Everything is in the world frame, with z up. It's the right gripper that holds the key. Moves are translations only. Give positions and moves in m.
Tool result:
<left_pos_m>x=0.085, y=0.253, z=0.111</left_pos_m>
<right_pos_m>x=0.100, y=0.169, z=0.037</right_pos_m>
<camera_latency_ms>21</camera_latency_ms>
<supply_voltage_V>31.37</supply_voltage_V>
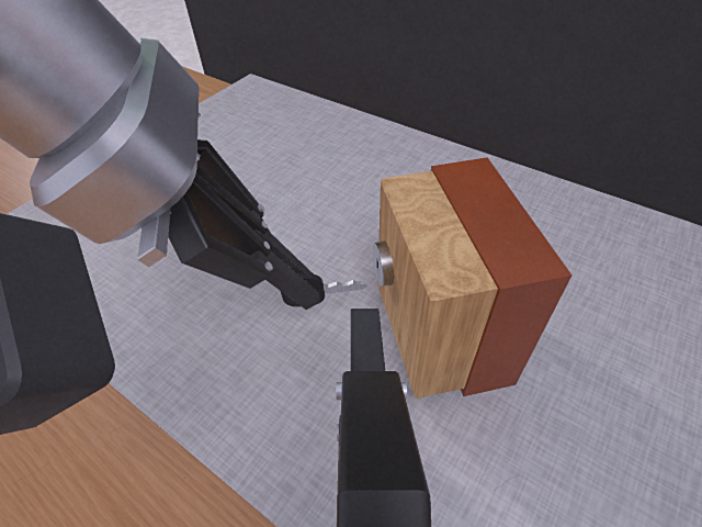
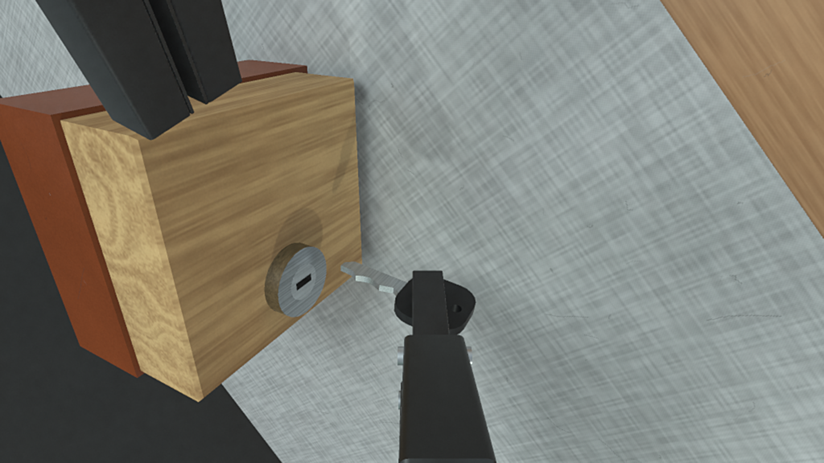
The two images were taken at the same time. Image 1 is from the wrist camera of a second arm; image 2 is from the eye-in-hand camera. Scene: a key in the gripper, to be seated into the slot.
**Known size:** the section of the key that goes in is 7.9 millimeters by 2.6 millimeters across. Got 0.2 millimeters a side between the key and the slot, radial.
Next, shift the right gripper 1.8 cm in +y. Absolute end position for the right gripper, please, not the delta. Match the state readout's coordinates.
x=0.100, y=0.187, z=0.037

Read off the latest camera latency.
21 ms
